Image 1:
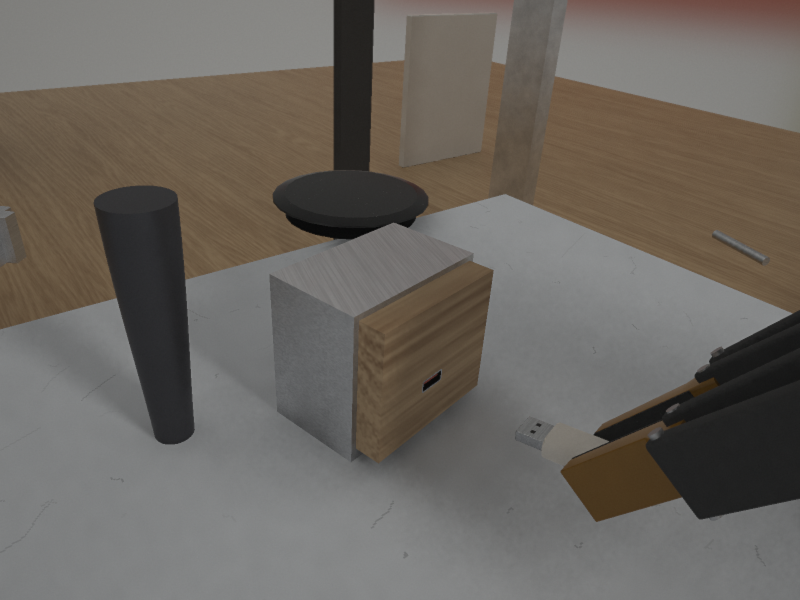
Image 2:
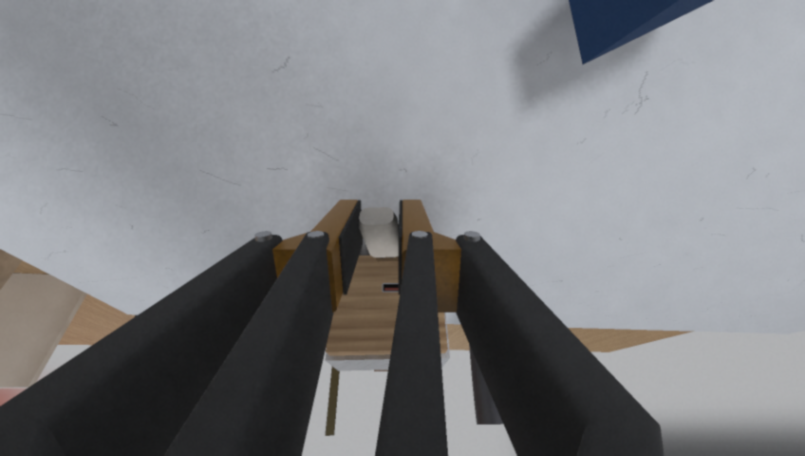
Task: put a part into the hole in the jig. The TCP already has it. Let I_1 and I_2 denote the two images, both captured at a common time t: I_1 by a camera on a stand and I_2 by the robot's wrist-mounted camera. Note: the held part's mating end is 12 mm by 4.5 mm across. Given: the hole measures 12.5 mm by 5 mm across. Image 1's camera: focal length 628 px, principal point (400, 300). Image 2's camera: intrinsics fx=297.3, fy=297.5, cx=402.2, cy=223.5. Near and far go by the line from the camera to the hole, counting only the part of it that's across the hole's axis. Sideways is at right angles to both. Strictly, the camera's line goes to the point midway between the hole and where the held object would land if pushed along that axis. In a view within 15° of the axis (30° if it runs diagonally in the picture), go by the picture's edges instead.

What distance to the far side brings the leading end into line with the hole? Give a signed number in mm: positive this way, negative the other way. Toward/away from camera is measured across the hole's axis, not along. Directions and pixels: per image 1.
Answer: -0.8
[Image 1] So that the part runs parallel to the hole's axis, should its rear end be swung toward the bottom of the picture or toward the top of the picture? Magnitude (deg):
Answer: down, 6°
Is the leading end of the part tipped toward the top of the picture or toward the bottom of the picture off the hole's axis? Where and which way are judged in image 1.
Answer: down
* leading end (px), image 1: (522, 427)
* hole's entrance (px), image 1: (432, 380)
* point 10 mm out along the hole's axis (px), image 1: (450, 390)
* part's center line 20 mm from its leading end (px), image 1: (570, 447)
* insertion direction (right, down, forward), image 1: [-0.76, -0.36, 0.54]
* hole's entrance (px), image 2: (392, 287)
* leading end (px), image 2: (387, 257)
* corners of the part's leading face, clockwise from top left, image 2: (377, 254), (398, 253), (398, 261), (376, 261)
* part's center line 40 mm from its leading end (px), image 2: (378, 222)
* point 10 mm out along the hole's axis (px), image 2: (391, 281)
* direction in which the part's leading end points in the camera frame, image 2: [0.06, 0.47, 0.88]
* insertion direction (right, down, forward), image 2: [0.00, 0.55, 0.84]
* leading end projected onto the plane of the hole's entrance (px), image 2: (390, 287)
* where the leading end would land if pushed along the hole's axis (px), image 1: (433, 380)
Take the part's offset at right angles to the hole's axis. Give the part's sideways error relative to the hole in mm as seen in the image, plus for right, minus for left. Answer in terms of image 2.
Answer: -1.0 mm
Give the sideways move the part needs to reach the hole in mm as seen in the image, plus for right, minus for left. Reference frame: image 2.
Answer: +1.0 mm
